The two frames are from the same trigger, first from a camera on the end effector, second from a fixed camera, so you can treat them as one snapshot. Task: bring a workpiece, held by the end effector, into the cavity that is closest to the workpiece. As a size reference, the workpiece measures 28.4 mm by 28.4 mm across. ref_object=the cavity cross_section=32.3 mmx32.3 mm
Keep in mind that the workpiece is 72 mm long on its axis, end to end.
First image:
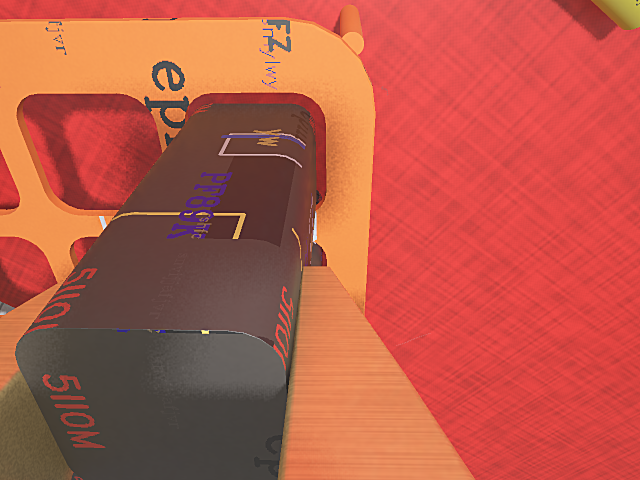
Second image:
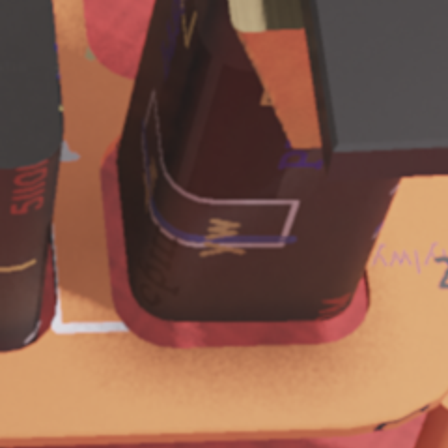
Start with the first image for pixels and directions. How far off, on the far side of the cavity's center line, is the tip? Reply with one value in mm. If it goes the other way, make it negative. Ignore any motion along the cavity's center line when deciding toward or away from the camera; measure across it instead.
0

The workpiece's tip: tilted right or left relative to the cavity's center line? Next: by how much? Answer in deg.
1° right

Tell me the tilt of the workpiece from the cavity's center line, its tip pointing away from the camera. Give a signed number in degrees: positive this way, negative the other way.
2

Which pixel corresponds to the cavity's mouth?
(258, 159)

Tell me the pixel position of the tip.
(255, 163)

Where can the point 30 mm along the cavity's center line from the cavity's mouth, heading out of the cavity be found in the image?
(238, 230)

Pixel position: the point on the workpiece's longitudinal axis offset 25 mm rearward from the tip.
(237, 216)

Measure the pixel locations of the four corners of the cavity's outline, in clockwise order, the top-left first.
(179, 92), (325, 92), (326, 216), (201, 216)

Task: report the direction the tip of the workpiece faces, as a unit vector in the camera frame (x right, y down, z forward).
[0.04, -0.55, 0.84]

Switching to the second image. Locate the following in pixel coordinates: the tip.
(234, 221)

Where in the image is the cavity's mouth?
(233, 231)

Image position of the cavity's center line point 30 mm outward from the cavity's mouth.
(263, 103)

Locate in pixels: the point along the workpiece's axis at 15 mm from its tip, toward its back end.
(254, 158)

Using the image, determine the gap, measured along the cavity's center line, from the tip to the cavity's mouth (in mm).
2

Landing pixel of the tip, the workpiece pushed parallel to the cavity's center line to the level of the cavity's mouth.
(232, 229)

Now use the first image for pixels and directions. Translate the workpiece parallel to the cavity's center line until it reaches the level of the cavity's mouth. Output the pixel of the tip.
(256, 159)

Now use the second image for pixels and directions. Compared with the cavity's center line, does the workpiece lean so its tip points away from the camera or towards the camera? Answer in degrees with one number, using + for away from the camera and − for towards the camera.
-1
